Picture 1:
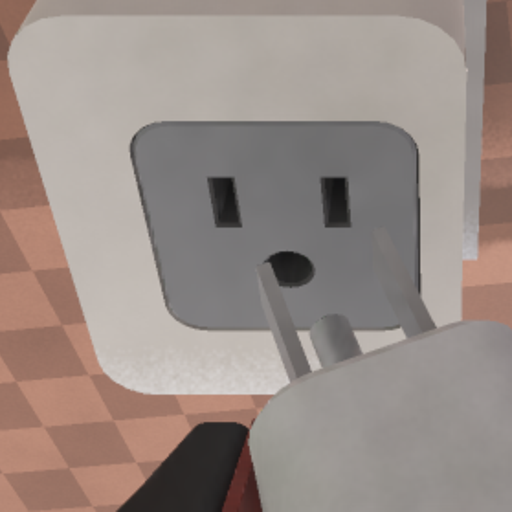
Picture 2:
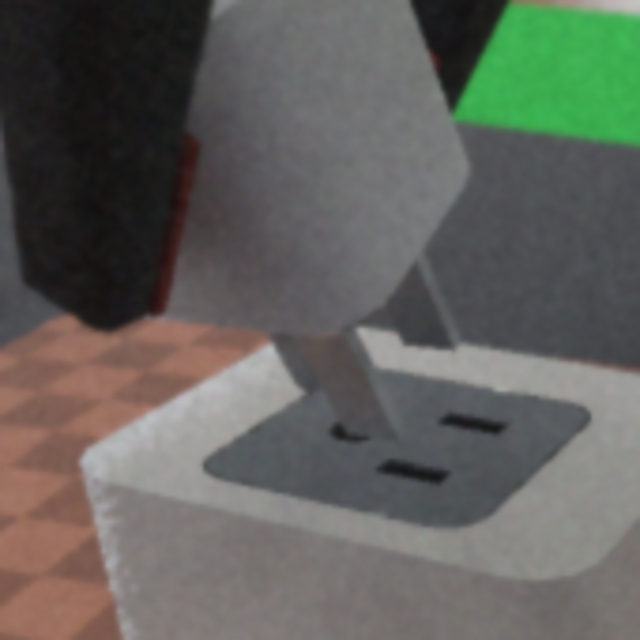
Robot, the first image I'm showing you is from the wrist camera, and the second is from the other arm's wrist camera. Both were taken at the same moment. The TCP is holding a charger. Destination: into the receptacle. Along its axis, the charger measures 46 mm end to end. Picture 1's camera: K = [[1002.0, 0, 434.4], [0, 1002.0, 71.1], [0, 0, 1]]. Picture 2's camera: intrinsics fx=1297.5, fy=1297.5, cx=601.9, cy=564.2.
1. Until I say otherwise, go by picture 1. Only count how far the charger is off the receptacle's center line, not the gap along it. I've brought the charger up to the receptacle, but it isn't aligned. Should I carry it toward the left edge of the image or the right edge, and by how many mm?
The left edge, 5.5 mm
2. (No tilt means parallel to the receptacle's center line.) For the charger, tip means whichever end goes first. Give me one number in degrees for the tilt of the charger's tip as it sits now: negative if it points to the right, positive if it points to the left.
+24°
